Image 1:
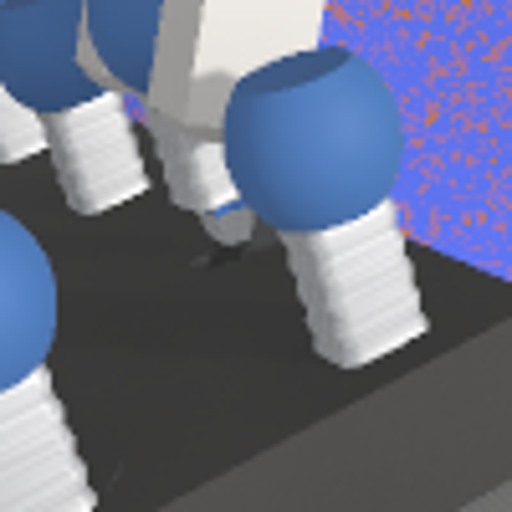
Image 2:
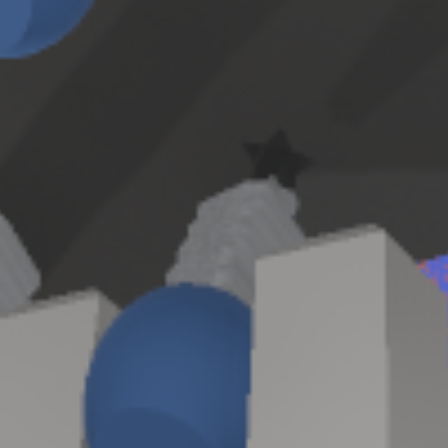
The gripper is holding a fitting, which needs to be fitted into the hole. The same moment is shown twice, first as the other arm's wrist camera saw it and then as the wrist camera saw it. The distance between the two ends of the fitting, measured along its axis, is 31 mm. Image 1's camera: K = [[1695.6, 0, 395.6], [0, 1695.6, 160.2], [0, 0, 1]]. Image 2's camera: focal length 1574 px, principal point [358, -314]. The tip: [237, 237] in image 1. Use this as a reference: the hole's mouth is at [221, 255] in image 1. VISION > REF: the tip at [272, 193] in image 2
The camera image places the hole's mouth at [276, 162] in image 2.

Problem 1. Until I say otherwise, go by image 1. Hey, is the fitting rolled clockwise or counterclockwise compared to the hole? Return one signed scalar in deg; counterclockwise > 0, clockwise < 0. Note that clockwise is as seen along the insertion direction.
5
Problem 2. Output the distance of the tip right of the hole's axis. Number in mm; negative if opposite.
2.1
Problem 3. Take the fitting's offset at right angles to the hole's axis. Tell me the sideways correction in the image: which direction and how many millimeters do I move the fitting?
Left, 2.1 mm
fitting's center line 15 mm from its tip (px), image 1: [194, 103]
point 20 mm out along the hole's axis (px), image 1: [163, 76]
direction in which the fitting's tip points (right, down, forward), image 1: [0.25, 0.90, 0.35]
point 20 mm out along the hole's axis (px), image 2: [210, 319]
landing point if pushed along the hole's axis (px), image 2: [276, 183]
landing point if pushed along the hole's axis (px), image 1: [241, 250]
